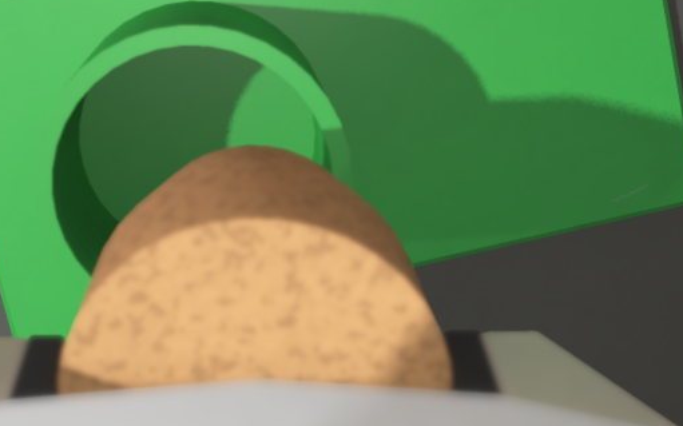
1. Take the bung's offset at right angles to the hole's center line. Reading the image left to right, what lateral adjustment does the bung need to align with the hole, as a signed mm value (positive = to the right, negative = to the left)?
-5 mm

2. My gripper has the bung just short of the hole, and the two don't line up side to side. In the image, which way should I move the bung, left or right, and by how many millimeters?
Left, 5 mm

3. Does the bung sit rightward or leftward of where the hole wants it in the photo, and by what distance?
Rightward, 5 mm

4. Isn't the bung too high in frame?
No

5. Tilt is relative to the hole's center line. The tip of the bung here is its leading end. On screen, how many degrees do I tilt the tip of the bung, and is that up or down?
9°, down

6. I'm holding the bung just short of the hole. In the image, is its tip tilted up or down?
Up
